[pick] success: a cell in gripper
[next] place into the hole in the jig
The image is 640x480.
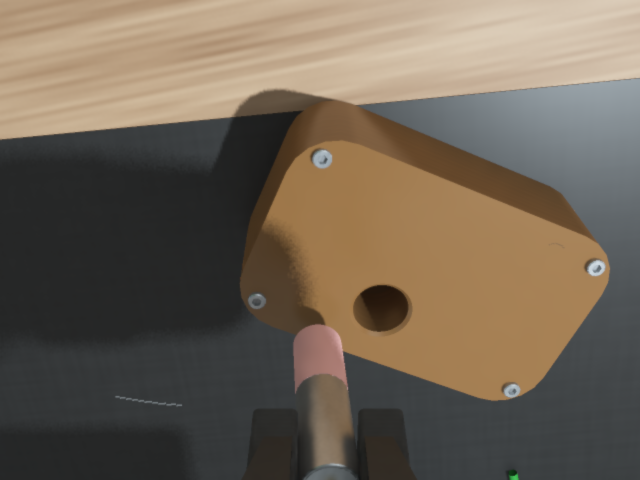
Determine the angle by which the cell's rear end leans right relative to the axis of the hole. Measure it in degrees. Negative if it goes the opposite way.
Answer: 2
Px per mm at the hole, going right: 4.5

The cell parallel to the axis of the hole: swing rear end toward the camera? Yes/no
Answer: No

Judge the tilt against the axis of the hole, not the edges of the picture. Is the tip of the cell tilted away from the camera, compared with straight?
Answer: Yes

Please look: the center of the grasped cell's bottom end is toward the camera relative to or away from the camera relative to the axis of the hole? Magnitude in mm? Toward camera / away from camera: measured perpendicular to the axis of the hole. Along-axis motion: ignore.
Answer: Away, 2.8 mm
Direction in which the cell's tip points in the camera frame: [-0.05, -0.43, 0.90]
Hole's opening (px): [380, 310]
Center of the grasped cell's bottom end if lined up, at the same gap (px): [383, 327]
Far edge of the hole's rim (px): [382, 333]
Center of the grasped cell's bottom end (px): [317, 344]
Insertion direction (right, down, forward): [-0.02, -0.47, 0.89]
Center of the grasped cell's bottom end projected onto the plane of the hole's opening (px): [316, 326]
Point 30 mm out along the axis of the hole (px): [394, 397]
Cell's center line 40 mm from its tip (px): [329, 472]
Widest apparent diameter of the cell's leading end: 46 px
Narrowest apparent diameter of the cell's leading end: 39 px
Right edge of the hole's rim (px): [408, 308]
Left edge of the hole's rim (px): [353, 313]
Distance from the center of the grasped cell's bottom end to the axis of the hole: 15.0 mm
